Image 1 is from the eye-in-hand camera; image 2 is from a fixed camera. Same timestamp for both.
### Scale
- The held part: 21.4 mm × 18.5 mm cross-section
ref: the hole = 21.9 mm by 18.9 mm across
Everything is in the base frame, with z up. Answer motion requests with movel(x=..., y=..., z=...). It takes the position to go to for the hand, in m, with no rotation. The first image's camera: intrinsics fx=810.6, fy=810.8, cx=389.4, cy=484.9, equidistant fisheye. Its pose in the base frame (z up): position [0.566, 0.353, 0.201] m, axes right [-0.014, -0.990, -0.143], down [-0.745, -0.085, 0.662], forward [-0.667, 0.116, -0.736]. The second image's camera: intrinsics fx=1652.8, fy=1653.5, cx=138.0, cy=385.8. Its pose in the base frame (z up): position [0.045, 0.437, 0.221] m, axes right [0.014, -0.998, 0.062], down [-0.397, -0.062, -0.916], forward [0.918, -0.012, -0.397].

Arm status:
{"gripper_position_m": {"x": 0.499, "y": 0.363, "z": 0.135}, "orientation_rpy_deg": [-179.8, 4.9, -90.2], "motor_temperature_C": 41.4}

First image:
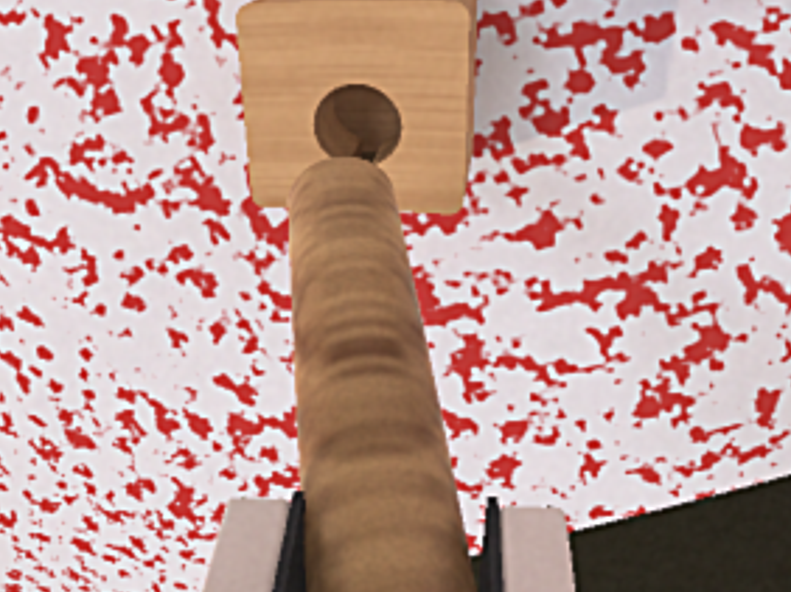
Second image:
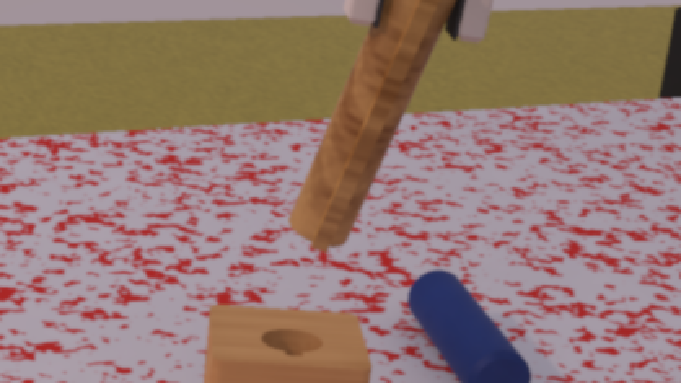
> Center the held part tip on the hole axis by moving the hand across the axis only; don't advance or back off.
movel(x=0.502, y=0.367, z=0.135)

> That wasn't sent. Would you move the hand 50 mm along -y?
movel(x=0.499, y=0.313, z=0.135)
